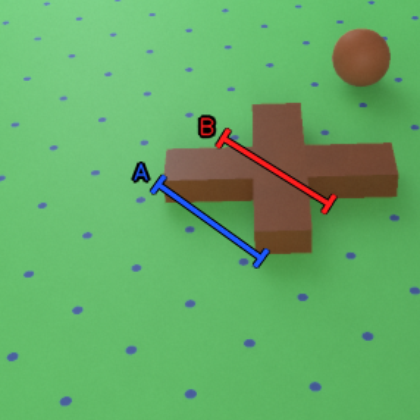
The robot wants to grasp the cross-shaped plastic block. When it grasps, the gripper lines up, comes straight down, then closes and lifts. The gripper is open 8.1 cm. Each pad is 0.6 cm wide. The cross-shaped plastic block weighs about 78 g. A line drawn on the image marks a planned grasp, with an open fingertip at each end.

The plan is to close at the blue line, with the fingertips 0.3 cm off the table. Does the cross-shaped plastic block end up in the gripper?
No
